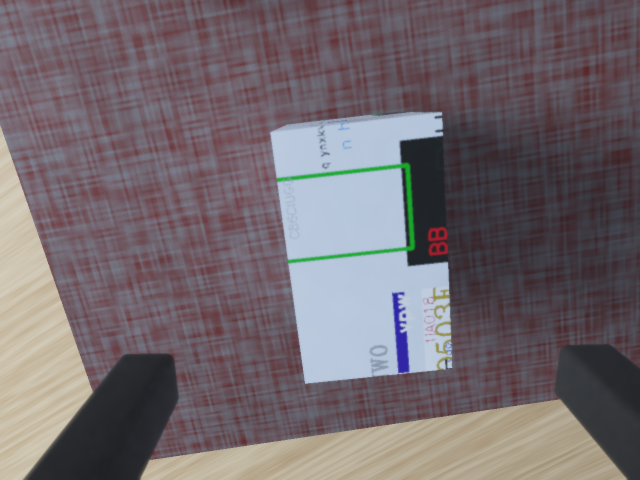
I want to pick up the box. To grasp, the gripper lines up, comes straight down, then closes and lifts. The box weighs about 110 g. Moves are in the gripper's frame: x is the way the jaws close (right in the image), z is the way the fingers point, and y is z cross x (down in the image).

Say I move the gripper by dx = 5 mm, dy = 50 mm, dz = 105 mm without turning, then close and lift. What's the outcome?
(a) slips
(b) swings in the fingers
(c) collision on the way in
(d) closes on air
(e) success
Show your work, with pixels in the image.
Open fingertips: (261, 348) and (445, 344)
Their height above the table: 40 mm
Way in: clear.
Between the pads: nothing. They close 3 mm to the side of it.
Answer: d
